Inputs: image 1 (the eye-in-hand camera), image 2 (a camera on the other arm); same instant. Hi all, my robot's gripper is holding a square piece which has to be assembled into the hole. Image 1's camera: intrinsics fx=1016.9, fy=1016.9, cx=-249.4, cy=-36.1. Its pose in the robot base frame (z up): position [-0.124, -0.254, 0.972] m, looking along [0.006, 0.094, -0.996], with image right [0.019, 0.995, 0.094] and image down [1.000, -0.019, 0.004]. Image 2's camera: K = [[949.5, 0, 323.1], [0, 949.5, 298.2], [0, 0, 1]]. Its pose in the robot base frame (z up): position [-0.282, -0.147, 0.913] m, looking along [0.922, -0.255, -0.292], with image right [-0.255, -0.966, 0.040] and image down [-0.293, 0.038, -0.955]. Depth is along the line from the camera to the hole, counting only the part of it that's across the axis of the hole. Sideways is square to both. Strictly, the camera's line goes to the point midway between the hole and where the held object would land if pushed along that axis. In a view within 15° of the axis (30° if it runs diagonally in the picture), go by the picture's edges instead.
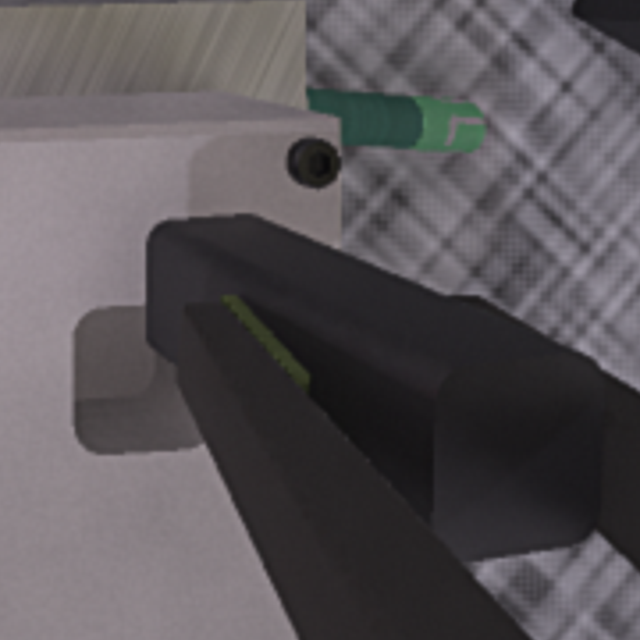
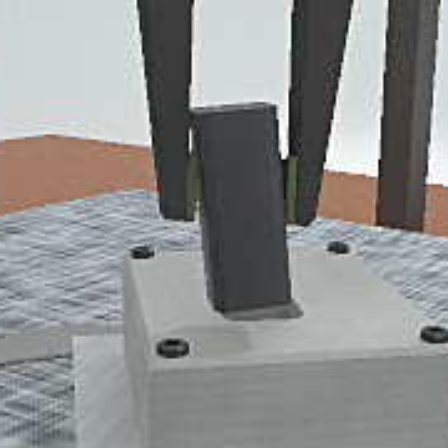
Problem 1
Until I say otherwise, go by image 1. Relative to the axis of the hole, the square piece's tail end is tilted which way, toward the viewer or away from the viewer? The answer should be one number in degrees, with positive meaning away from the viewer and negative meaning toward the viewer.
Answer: 6

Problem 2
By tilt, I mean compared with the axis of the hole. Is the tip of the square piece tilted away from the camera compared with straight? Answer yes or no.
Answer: no

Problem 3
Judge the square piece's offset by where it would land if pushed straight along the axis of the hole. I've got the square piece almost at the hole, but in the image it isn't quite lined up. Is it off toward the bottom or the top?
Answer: top

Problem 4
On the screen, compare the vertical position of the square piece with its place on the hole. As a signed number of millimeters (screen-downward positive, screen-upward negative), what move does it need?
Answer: +15 mm

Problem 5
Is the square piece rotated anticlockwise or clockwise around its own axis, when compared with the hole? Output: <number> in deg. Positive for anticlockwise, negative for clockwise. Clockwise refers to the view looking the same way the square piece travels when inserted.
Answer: 0
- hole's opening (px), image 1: [144, 378]
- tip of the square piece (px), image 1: [207, 283]
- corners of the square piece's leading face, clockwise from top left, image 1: [146, 221], [268, 211], [267, 344], [145, 357]
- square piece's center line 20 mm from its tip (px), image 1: [325, 349]
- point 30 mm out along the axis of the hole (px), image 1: [283, 497]
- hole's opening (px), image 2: [258, 307]
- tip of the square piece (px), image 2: [248, 299]
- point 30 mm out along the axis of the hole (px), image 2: [261, 184]
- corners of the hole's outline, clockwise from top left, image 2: [212, 297], [289, 294], [307, 318], [224, 322]
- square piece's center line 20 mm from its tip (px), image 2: [240, 211]
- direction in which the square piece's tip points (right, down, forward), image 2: [0.07, 0.96, 0.28]
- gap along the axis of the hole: 7 mm
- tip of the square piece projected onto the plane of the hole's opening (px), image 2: [248, 327]
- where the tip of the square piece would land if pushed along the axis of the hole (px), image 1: [180, 267]

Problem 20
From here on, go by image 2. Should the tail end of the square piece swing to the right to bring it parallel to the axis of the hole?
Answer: yes

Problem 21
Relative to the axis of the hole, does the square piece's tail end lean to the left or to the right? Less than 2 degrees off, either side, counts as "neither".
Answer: left

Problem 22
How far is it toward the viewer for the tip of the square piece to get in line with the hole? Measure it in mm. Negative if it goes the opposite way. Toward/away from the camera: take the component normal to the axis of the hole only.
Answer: -15
